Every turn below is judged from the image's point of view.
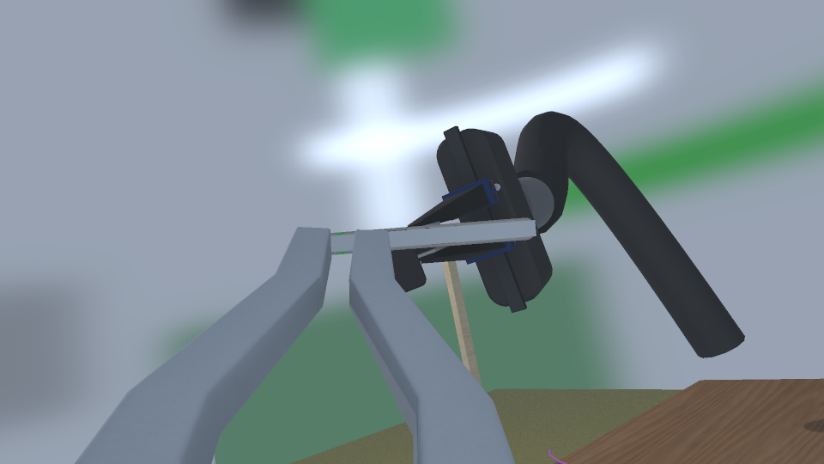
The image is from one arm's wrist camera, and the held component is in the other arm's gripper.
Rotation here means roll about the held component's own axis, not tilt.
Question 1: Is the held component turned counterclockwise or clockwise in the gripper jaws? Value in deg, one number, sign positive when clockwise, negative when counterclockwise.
16
